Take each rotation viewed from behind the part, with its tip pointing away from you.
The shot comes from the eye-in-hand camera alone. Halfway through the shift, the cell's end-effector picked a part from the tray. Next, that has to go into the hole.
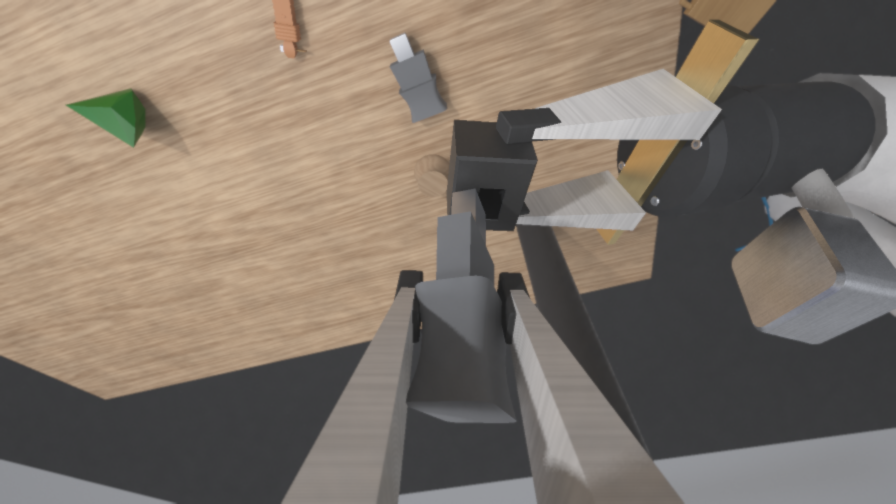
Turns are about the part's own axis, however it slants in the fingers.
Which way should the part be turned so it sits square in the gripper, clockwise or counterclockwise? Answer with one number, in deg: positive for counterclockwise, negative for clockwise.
-20
